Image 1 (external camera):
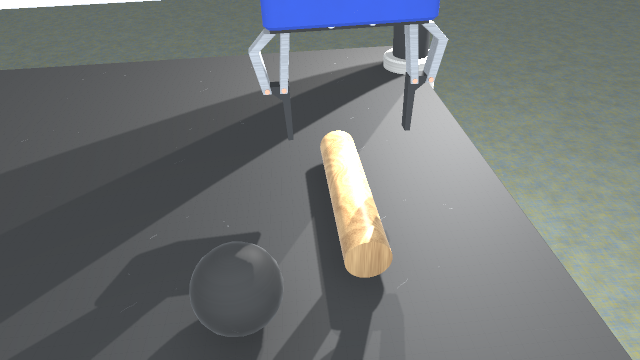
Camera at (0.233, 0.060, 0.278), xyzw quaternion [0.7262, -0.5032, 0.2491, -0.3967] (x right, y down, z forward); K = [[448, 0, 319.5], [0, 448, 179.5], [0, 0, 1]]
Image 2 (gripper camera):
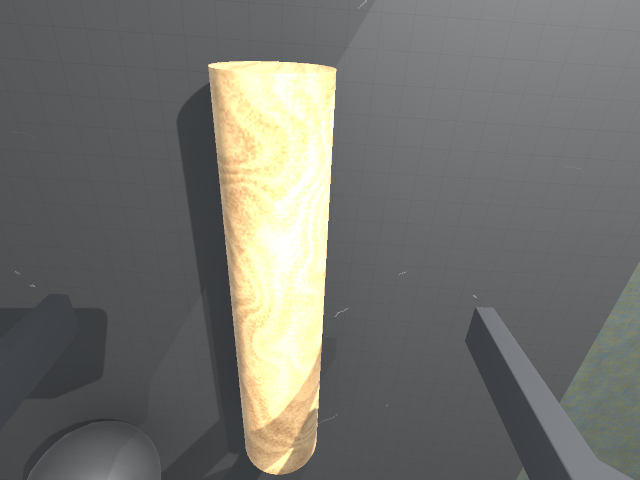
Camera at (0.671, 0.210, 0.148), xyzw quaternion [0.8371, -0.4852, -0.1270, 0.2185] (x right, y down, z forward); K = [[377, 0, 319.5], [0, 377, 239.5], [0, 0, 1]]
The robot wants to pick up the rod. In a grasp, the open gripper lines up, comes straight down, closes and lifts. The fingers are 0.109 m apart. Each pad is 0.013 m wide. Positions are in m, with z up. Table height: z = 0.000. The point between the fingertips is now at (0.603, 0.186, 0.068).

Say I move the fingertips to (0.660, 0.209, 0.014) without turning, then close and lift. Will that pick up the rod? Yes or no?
Yes

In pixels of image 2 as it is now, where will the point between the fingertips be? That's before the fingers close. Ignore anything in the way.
(306, 62)
